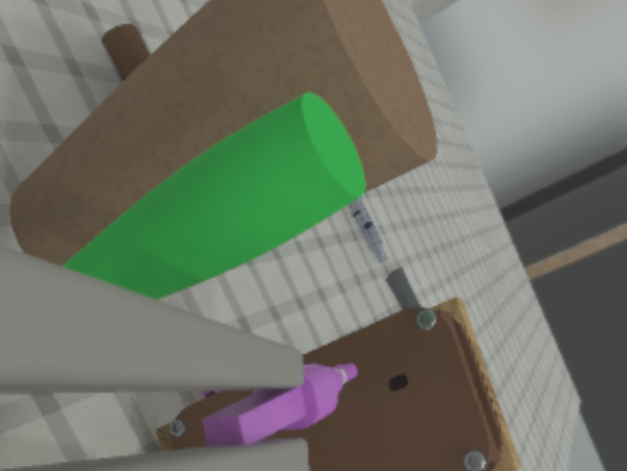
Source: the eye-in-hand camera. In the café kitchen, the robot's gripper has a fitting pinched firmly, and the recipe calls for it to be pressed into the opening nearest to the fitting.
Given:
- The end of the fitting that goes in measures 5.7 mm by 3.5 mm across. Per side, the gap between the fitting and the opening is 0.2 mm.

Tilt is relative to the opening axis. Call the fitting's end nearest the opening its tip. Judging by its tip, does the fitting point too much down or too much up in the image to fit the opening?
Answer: up
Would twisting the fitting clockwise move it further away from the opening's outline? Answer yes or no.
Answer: Yes
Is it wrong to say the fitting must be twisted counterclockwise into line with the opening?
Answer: No
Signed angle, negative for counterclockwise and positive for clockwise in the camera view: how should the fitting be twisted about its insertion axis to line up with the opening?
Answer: -16°
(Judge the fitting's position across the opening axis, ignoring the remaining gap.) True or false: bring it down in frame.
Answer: True
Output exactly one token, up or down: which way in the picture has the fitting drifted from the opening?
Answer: up
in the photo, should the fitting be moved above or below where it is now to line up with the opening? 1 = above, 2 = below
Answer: 2
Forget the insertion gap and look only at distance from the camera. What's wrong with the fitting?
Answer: Too far from the camera.
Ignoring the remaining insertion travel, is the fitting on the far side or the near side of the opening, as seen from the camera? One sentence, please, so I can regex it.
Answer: It is on the far side.
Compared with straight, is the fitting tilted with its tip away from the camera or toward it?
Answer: It's tilted with its tip away from the camera.
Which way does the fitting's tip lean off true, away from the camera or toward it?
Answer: Away
